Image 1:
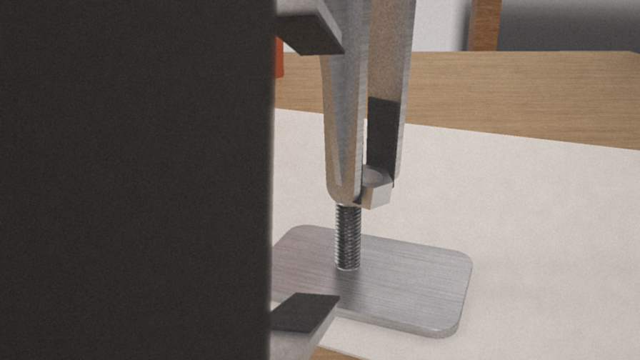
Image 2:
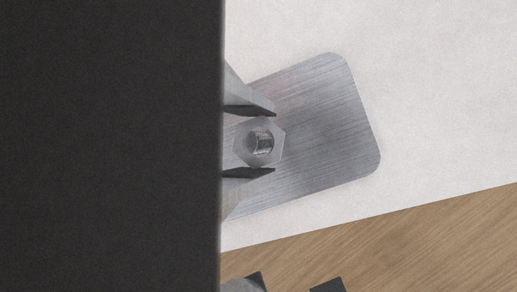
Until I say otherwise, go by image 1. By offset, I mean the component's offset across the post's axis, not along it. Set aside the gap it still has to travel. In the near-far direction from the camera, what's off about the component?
It's too near the camera.
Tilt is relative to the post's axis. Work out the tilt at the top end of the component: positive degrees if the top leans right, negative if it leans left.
+6°
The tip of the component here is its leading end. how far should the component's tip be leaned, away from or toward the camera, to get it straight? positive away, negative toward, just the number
-5°
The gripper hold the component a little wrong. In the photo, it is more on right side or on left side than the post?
Right side
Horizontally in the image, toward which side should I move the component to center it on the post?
The left.
